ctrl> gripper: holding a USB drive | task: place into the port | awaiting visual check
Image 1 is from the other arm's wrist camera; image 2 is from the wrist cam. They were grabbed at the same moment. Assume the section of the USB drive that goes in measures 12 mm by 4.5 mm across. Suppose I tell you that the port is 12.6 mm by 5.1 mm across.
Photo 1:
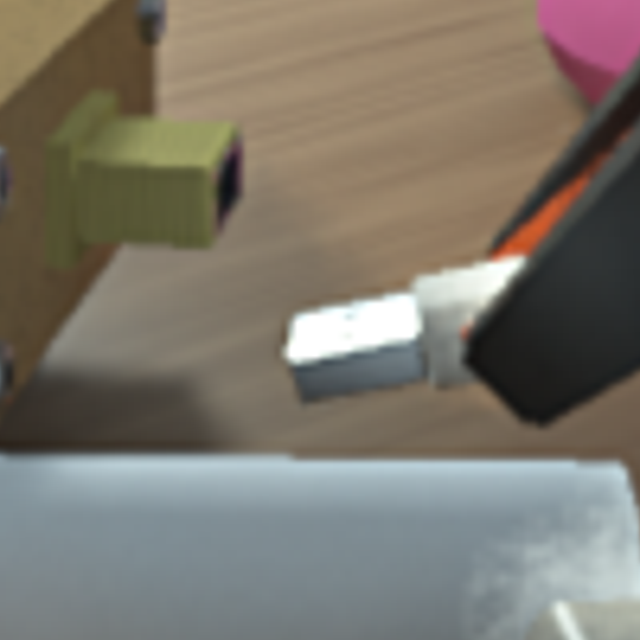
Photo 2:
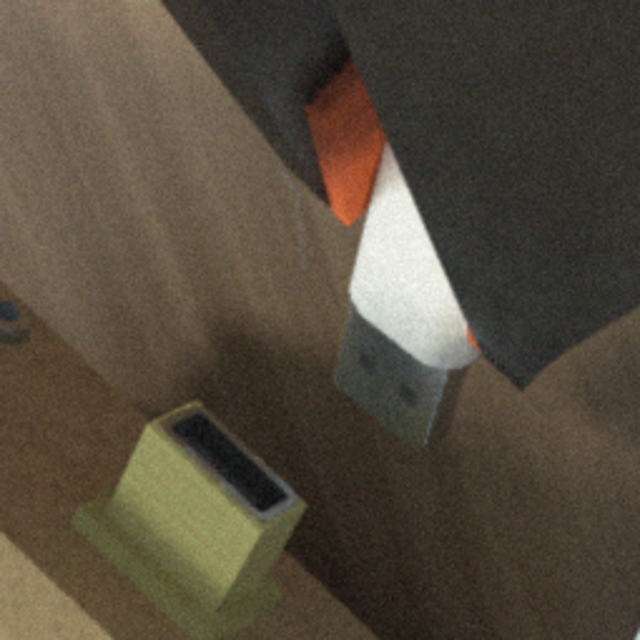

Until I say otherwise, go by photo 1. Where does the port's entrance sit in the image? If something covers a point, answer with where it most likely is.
(227,185)
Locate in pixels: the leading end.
(297,360)
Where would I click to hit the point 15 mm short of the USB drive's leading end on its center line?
(455,328)
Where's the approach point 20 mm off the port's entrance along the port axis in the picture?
(437,198)
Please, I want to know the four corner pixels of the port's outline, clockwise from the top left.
(239,141), (240,191), (215,231), (215,178)
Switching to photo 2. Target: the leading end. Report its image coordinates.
(389,409)
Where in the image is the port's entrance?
(230,462)
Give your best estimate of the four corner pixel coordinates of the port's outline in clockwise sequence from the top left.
(168,426), (199,411), (290,497), (261,514)
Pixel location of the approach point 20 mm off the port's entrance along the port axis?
(312,307)
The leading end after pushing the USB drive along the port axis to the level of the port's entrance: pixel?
(357,462)
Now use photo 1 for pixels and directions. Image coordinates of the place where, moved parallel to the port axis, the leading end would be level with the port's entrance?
(216,354)
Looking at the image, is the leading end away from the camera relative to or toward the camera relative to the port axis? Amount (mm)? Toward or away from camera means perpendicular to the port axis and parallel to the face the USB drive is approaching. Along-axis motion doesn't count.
Toward, 1.5 mm
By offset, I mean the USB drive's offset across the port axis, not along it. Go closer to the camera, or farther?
Farther.
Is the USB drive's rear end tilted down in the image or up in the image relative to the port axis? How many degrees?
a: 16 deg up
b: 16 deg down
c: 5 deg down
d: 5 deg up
a
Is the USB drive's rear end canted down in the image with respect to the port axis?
No
